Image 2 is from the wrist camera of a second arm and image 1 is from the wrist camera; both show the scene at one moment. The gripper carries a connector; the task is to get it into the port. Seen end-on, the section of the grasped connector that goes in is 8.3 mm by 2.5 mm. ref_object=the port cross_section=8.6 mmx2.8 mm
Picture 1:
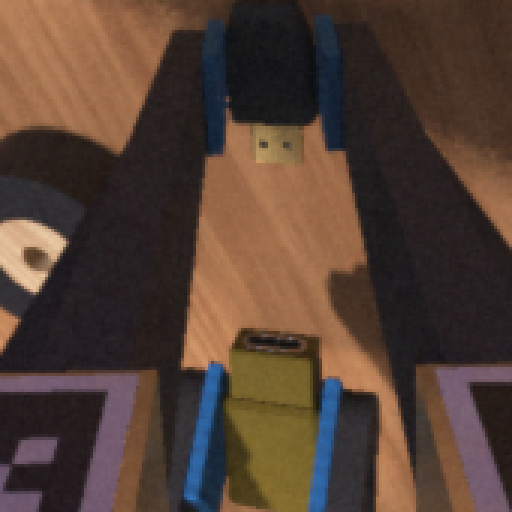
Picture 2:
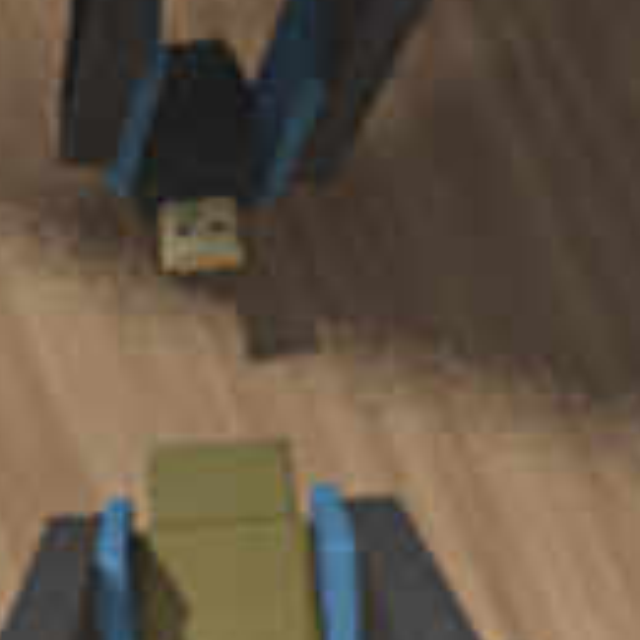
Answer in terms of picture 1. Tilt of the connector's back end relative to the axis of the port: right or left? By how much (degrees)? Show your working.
Leading end at [279, 160]
20 mm back along its center line: [267, 37]
If it were straight, that would be at [274, 35]
The difference has a component of 6.2 px left
At about 6.8 px/mm, that's 6.2 / 6.8 = 0.9 mm
Its back end leans asin(0.9 / 20) = 3° that way, so its leading end points right
Final answer: 3° left
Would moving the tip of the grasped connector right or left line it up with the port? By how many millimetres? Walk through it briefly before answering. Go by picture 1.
Leading end at [279, 160], port at [274, 342]
Gap along the axis ≈ 26.5 mm
Pushed straight in, it lands at [285, 314]
Its miss has a component of 12.2 px right
Scale that way ≈ 6.39 px/mm
Offset = 12.2 / 6.39 = 1.9 mm
Final answer: 1.9 mm left
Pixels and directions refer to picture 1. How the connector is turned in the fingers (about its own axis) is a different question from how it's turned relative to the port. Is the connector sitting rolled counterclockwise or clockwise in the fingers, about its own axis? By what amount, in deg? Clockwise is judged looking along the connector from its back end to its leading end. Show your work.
Across its leading end, its midline runs from [253, 159] to [305, 162]
Square in the fingers, that would run from [252, 162] to [306, 158]
So it's rolled about 17° clockwise
Final answer: 17° clockwise
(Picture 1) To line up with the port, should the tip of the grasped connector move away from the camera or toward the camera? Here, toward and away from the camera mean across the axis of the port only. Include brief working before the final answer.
Picture 1: leading end at [279, 160], port at [274, 342]
Picture 2: leading end at [204, 263], port at [218, 458]
Let g be the gap along the axis, d the offset away from picture 1's camera, and s the offset to the right in picture 1
s ≈ 1.9 mm
In picture 1 it looks 26.9 mm out along the axis: 0.85 g + 0.53 d = 26.9
In picture 2 it looks 20.1 mm out along the axis: 0.9 g - 0.42 d - 0.11 s = 20.1
Solving: g = 26.5 mm, d = 8.3 mm
Final answer: Toward
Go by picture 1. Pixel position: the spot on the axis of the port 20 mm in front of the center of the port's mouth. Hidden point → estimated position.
[269, 223]
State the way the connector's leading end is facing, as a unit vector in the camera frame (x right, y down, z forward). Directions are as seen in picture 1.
[0.11, 0.94, 0.33]
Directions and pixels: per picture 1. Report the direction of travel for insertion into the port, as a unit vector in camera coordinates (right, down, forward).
[0.06, 0.96, 0.28]
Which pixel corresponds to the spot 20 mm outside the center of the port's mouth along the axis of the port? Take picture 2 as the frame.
[207, 272]
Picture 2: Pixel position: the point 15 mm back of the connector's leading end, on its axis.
[192, 137]
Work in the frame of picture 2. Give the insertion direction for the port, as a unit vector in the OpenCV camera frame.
[0.03, 0.93, -0.36]
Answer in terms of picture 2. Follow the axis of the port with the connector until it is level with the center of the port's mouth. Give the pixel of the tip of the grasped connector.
[218, 496]
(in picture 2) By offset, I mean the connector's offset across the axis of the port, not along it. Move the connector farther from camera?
No
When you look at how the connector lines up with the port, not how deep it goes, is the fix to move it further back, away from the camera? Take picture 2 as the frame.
No
